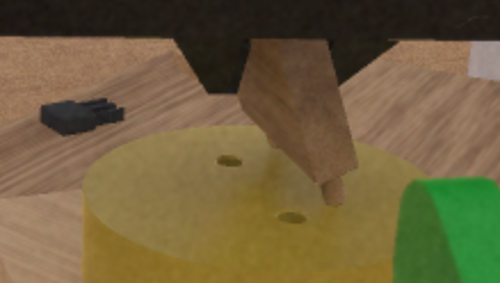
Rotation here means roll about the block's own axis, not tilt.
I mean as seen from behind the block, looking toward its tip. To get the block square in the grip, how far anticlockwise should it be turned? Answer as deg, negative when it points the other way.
-10.3
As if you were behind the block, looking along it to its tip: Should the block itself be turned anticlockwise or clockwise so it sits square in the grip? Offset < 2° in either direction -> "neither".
clockwise
